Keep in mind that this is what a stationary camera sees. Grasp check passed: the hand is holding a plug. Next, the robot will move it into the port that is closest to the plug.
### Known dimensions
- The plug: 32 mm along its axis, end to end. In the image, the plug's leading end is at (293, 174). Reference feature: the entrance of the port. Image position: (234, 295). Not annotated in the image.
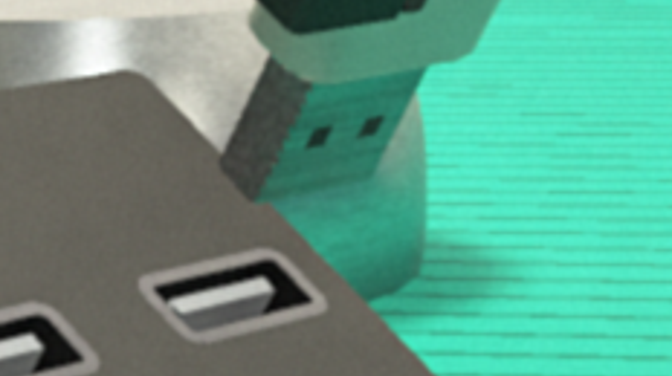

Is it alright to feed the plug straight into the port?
Yes. It's lined up and straight, so guide it straight in.
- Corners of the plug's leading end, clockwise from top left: (213, 166), (331, 142), (371, 182), (253, 208)
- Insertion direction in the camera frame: [-0.39, 0.71, 0.59]
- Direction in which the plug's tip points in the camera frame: [-0.39, 0.71, 0.59]
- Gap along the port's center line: 11.4 mm
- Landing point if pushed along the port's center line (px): (233, 295)
